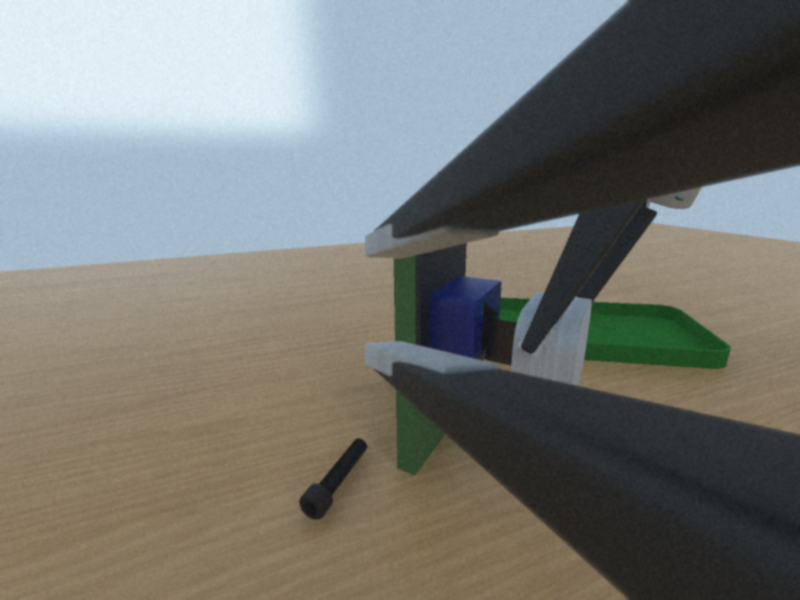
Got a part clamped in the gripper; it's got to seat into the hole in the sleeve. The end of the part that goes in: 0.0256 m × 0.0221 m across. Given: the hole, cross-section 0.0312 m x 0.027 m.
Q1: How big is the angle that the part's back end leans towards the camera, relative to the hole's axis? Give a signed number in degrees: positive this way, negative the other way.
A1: 0
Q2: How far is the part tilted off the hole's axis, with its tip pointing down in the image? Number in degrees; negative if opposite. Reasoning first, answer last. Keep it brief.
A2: Tip at (490, 334)
30 mm back along its center line: (545, 344)
If it were straight, that would be at (544, 344)
The difference has a component of 0.1 px up in the image
At about 1.88 px/mm, that's 0.1 / 1.88 = 0.1 mm
Its back end leans asin(0.1 / 30) = 0° that way
=> 0
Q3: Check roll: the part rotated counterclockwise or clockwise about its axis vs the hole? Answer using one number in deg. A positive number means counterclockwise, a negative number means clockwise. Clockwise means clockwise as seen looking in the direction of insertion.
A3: 0
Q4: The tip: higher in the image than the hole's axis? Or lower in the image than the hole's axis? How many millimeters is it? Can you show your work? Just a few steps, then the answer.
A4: Tip at (490, 334), hole at (488, 324)
Gap along the axis ≈ 2.1 mm
Pushed straight in, it lands at (486, 333)
Its miss has a component of 9.4 px down in the image
Scale that way ≈ 1.76 px/mm
Offset = 9.4 / 1.76 = 5.3 mm
=> 5.3 mm lower
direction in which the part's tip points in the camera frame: [-0.87, -0.14, 0.47]
